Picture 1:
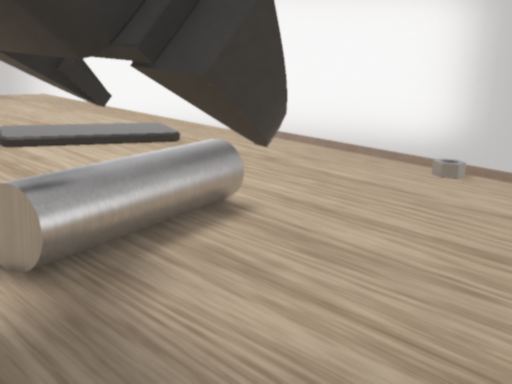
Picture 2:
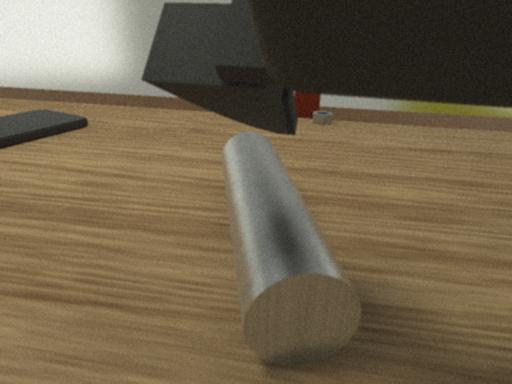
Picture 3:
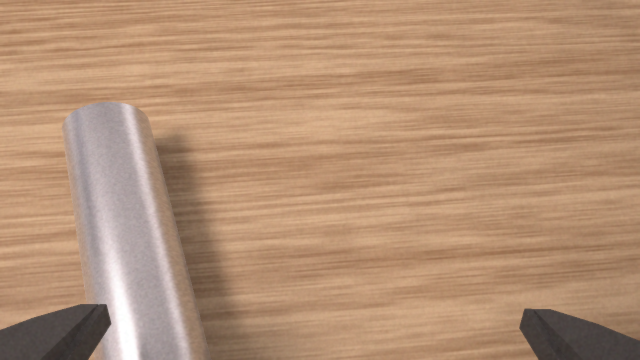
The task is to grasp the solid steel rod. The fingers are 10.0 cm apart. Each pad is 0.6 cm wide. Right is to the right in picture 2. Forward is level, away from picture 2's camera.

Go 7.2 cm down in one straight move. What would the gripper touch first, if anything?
The solid steel rod
